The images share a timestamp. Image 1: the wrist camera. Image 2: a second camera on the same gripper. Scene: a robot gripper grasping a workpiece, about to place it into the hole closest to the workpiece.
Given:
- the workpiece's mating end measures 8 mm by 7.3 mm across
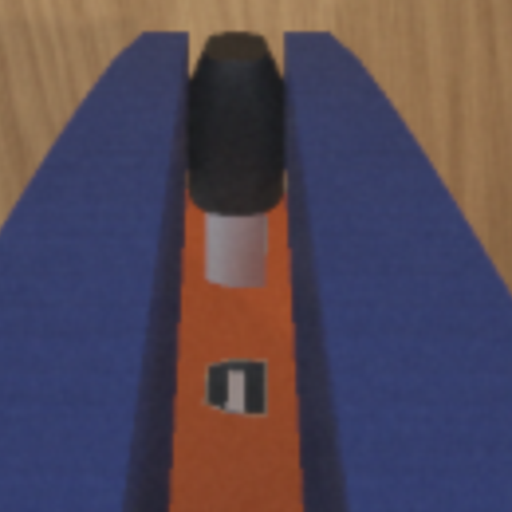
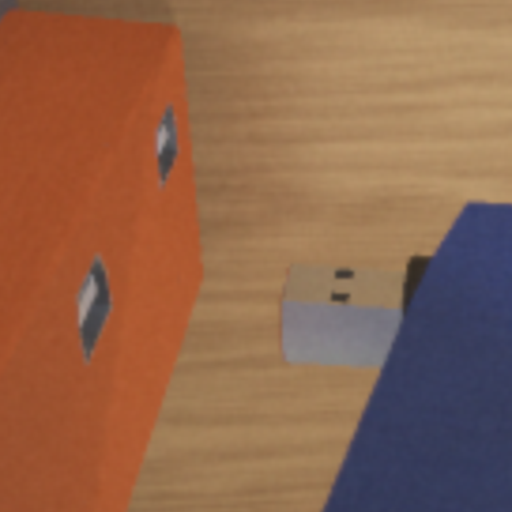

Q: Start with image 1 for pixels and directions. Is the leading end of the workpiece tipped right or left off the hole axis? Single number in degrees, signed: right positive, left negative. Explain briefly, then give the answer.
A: Leading end at [236, 265]
30 mm back along its center line: [236, 64]
If it were straight, that would be at [243, 60]
The difference has a component of 7.0 px left
At about 8.31 px/mm, that's 7.0 / 8.31 = 0.8 mm
Its back end leans asin(0.8 / 30) = 2° that way, so its leading end points right
Answer: +2
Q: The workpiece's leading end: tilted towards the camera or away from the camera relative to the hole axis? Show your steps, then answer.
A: If it were straight, the workpiece would be seen about 50° from end-on
It's seen about 48° from end-on
Its back end leans 50 - 48 = 2° towards the camera, so its leading end points away from the camera
Answer: away
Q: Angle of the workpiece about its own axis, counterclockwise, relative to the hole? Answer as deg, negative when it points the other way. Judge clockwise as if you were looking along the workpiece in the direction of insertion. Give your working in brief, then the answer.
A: Across its leading end, its midline runs from [208, 265] to [264, 265]
Matched to the hole, that would run from [208, 265] to [264, 266]
So it's rolled about 2° counterclockwise
Answer: +2
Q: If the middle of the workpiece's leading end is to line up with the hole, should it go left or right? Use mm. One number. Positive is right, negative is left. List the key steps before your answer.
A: Leading end at [236, 265], hole at [236, 385]
Gap along the axis ≈ 18.8 mm
Pushed straight in, it lands at [232, 380]
Its miss has a component of 4.2 px left
Scale that way ≈ 7.41 px/mm
Offset = 4.2 / 7.41 = 0.6 mm
Answer: +0.6
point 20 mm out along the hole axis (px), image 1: [240, 262]
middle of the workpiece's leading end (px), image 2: [286, 308]
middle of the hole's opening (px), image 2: [93, 304]
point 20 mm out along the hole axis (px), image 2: [297, 318]
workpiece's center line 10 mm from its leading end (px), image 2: [384, 315]
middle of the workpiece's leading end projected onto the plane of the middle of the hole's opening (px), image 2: [95, 295]
